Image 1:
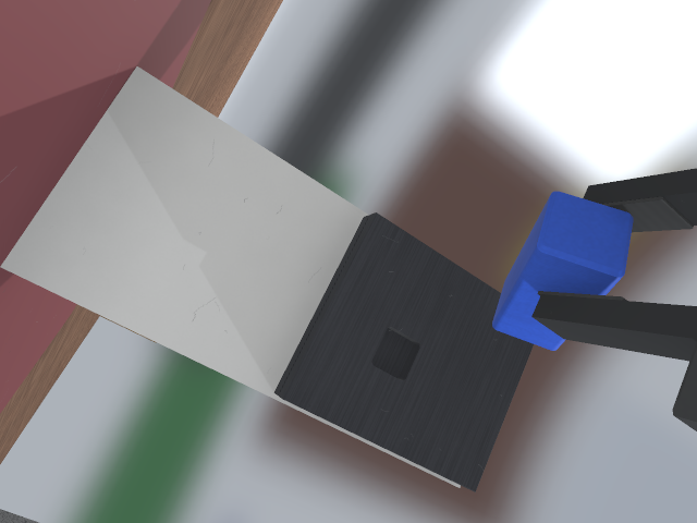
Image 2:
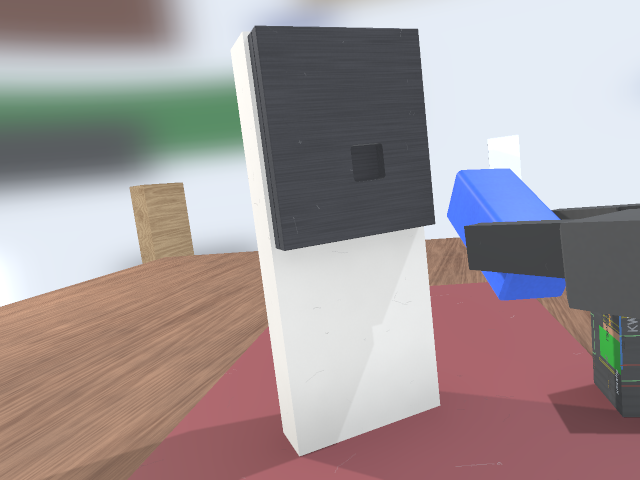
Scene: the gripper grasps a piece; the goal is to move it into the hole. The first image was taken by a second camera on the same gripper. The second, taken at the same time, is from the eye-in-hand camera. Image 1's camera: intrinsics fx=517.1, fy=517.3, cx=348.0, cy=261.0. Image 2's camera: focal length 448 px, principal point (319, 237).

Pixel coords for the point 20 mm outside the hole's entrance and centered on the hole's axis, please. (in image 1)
(423, 360)
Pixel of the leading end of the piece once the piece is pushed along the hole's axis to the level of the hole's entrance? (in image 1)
(381, 306)
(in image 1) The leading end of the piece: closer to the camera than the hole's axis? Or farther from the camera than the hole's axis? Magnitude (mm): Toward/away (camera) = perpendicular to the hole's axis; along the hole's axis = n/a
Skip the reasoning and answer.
Closer, 8.7 mm
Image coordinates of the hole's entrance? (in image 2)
(368, 162)
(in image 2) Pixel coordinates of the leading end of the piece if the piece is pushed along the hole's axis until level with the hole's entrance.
(345, 197)
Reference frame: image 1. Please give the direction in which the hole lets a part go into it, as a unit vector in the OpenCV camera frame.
[-0.37, 0.06, 0.93]
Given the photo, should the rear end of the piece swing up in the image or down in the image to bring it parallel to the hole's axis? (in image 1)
Down
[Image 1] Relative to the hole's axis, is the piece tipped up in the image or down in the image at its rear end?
Up
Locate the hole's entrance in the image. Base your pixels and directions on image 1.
(396, 353)
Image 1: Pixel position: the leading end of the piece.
(529, 314)
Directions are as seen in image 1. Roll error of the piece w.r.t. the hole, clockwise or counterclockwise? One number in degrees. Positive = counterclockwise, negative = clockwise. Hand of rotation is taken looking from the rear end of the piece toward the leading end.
0
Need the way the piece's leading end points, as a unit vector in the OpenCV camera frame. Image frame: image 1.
[-0.01, 0.53, 0.85]
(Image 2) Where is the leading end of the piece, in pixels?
(477, 192)
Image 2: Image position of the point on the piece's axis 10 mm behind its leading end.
(493, 213)
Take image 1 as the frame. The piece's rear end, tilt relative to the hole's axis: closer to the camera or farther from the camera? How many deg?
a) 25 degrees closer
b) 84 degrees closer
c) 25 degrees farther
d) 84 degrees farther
a
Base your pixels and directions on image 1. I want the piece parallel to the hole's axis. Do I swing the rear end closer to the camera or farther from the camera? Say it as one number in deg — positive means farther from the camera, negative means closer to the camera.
25
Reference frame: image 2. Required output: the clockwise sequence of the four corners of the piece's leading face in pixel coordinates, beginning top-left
(458, 171), (507, 169), (494, 212), (448, 214)
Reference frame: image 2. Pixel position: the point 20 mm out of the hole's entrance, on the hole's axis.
(392, 157)
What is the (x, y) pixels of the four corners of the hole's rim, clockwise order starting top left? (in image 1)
(388, 325), (421, 344), (404, 382), (370, 363)
